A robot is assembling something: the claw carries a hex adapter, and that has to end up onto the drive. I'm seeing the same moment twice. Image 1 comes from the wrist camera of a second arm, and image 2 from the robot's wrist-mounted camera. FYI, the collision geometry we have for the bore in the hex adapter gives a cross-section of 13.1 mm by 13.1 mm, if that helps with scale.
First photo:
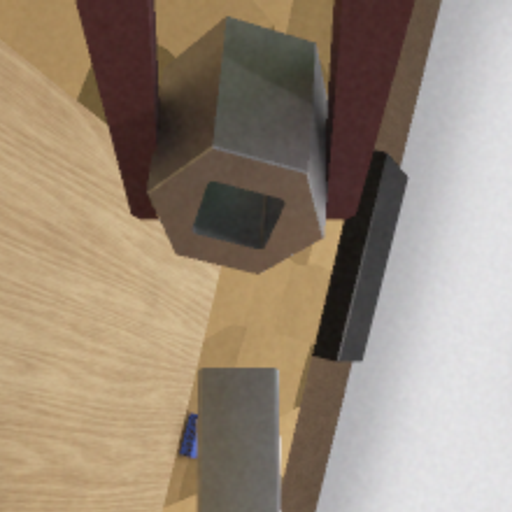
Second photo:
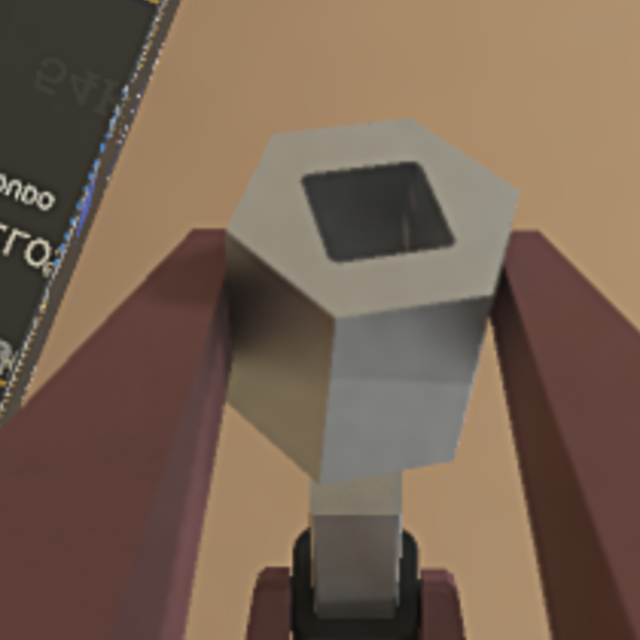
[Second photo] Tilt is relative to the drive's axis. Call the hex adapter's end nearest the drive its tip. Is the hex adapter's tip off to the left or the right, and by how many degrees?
The left, 4°
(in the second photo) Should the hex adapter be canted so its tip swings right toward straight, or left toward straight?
Right
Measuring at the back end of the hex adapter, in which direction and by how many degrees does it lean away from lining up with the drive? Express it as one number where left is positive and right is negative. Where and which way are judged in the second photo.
-4°
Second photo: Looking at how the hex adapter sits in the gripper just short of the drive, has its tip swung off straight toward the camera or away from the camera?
Its tip has swung 4° toward the camera.
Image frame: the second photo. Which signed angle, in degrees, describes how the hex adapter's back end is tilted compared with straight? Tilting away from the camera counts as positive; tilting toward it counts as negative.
+4°
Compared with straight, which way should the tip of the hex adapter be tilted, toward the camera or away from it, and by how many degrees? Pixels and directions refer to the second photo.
Away from the camera, 4°
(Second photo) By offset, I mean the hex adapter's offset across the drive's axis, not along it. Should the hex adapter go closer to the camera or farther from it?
Farther
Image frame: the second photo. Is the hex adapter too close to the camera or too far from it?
Too close
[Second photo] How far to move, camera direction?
5 mm away from the camera.
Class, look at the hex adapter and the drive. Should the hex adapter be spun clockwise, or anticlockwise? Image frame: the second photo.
clockwise
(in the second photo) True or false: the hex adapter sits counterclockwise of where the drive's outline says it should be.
True.
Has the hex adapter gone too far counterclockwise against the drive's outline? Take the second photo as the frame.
Yes
